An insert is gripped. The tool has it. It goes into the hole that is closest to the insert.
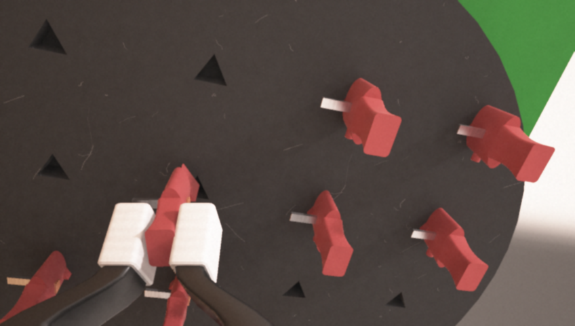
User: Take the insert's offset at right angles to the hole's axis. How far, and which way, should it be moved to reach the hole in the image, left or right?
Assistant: 5.1 mm right

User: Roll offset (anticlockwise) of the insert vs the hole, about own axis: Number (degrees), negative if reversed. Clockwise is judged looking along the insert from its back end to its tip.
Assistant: 10

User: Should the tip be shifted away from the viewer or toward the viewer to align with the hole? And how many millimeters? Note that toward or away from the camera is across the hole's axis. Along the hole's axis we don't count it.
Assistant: 5.7 mm away

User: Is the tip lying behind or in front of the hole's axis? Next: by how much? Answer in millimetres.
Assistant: 5.7 mm in front
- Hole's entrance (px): (195, 190)
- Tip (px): (184, 177)
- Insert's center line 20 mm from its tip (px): (174, 207)
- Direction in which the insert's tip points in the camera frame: [-0.09, -0.44, 0.89]
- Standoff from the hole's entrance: 2.6 mm
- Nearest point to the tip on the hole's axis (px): (194, 193)
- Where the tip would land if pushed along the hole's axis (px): (185, 174)
